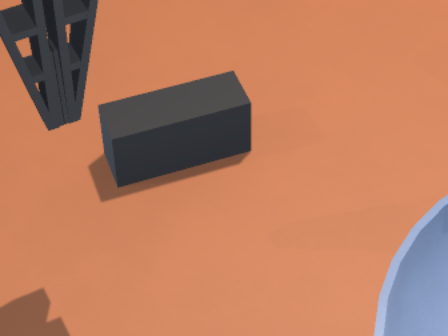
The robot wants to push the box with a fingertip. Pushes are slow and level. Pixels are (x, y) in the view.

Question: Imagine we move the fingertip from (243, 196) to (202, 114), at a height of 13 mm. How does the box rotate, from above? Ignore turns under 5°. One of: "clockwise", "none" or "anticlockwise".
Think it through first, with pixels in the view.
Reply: In the view, it goes mostly up.
The center of mass is at (176, 128).
The push's line passes right of the center of mass.
Pushing up, right of the center of mass, turns it counterclockwise.
Answer: anticlockwise
